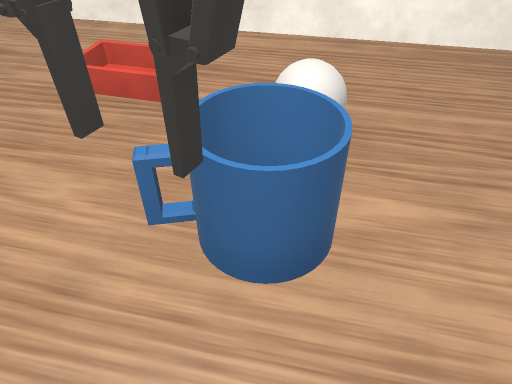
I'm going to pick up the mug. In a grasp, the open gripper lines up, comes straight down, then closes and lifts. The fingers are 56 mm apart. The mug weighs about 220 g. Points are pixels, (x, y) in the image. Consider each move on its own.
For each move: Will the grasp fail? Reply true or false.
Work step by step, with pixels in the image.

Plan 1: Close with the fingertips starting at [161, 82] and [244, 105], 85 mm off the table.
Way in: clear.
Between the pads: nothing. They close 5 mm short of it.
Answer: true

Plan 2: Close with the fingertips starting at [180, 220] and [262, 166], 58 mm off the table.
Way in: clear.
The fingers overlap it by 23 mm from their tips.
Width at the pads: 5 mm
Once gripped, the pads press on it about 10° from head-on.
Weight: about 220 g
Center of mass: [256, 190], 38 mm horizontally from the middle of where it's gripped
The pads can hold that.
Answer: false
